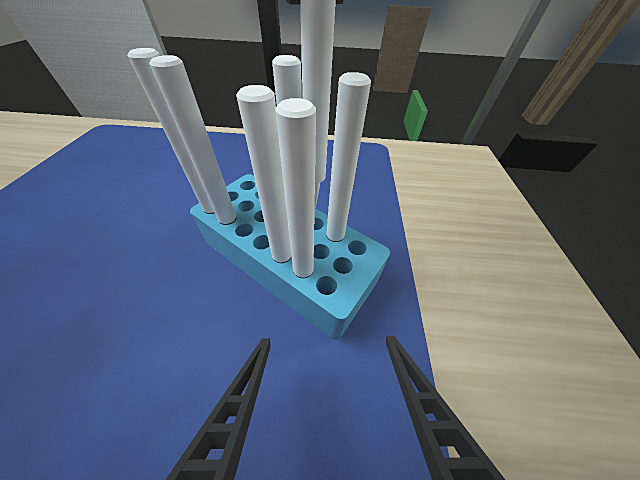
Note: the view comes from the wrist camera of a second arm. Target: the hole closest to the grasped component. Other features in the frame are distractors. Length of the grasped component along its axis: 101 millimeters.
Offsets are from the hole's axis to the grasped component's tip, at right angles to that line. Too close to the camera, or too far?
Too far.

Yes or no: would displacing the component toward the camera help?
Yes
